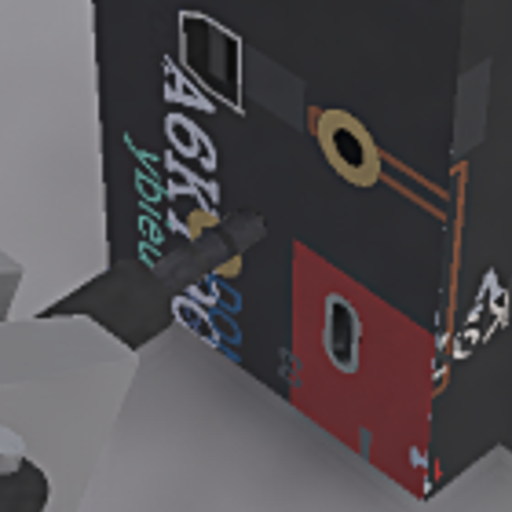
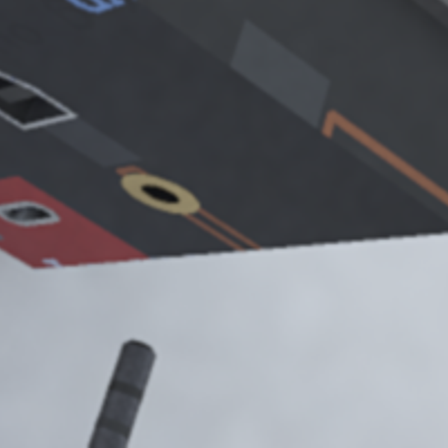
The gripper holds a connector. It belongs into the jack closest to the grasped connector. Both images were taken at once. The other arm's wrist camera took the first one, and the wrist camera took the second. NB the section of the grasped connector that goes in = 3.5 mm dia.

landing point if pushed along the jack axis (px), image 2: [188, 203]
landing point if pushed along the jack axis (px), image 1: [367, 145]
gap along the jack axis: 15.1 mm
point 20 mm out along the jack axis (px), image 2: [94, 383]
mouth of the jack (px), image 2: [160, 193]
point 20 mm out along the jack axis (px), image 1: [200, 246]
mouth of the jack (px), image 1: [349, 147]
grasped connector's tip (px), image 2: [141, 344]
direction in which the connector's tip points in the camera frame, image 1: [0.70, -0.51, 0.51]
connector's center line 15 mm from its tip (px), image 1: [137, 299]
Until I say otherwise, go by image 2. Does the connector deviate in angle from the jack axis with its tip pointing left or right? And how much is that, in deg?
0°
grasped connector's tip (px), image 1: [255, 219]
